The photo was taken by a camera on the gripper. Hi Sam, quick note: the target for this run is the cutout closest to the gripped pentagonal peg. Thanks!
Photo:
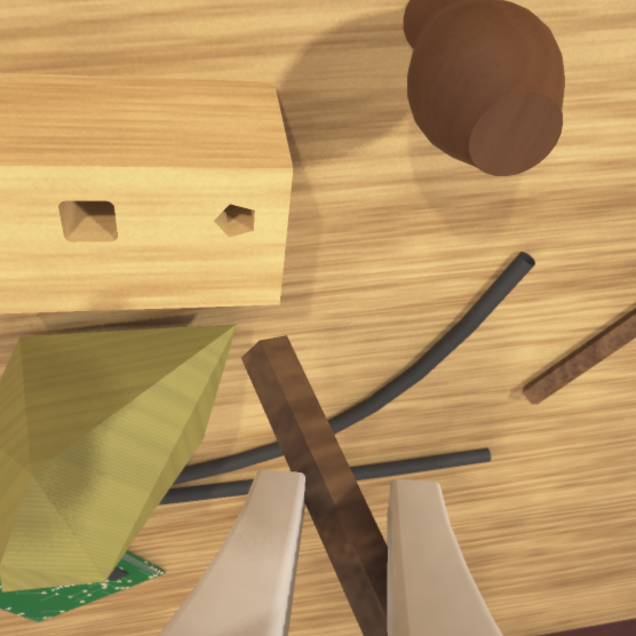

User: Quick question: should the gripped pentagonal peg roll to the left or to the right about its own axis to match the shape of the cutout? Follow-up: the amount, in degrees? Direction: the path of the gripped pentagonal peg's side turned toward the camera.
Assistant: 2 degrees right
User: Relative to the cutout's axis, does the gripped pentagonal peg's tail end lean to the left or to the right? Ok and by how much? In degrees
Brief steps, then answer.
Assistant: Tip at (265, 349)
30 mm back along its center line: (347, 527)
If it were straight, that would be at (289, 524)
The difference has a component of 60.0 px to the right
At about 7.42 px/mm, that's 60.0 / 7.42 = 8.1 mm
Its tail end leans asin(8.1 / 30) = 16° that way, so its tip points to the left
Answer: 16 degrees right
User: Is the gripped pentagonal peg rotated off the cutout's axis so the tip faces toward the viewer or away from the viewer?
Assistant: toward
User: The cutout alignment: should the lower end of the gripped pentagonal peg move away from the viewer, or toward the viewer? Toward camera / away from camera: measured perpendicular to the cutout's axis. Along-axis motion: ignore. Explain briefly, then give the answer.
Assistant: Tip at (265, 349), cutout at (236, 220)
Gap along the axis ≈ 37.2 mm
Pushed straight in, it lands at (245, 202)
Its miss has a component of 17.2 px toward the viewer
Scale that way ≈ 4.12 px/mm
Offset = 17.2 / 4.12 = 4.2 mm
Answer: away
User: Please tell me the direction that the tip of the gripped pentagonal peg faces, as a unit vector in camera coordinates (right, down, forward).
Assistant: [-0.42, -0.82, 0.38]
